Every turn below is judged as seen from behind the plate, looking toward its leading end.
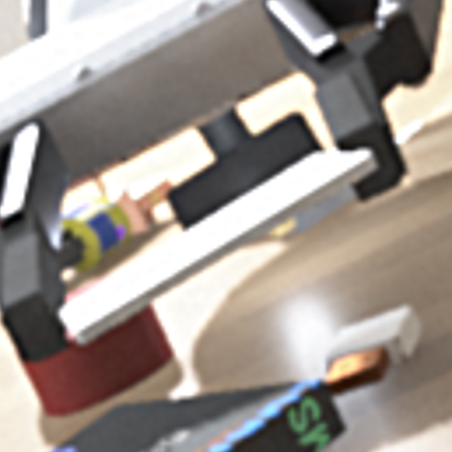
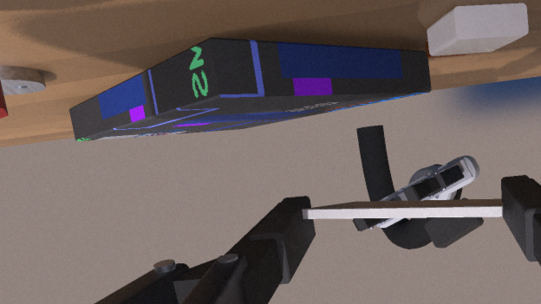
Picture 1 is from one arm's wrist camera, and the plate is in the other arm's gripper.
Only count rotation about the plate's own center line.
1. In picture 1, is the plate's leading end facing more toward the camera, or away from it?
Toward

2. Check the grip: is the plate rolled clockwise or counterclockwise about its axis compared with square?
Clockwise

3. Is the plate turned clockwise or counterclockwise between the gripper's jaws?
Clockwise
